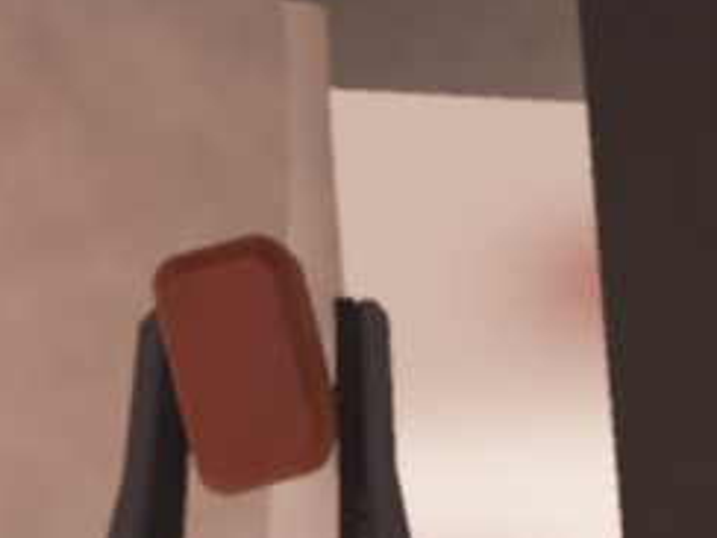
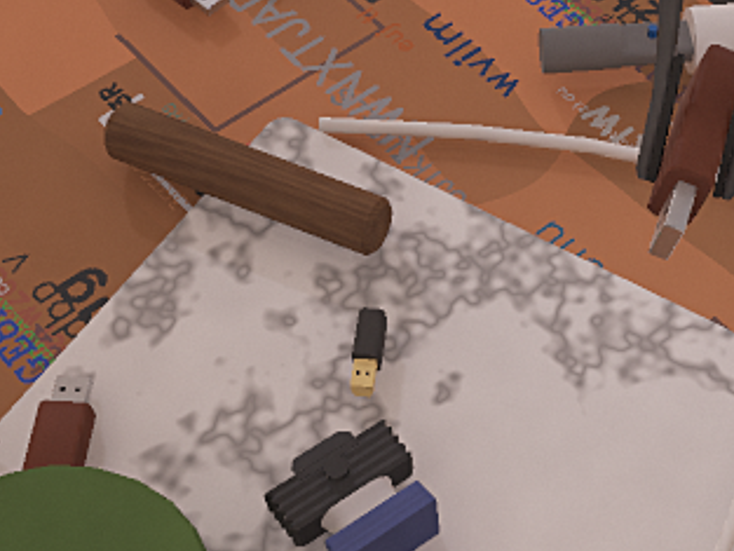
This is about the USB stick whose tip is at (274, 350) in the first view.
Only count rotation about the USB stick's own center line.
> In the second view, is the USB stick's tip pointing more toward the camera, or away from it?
Toward
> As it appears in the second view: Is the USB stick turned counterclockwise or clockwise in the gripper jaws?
Clockwise
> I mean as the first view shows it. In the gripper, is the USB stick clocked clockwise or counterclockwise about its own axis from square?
Counterclockwise
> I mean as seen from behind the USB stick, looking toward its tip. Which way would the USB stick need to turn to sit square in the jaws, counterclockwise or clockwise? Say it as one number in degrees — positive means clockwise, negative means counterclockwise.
13
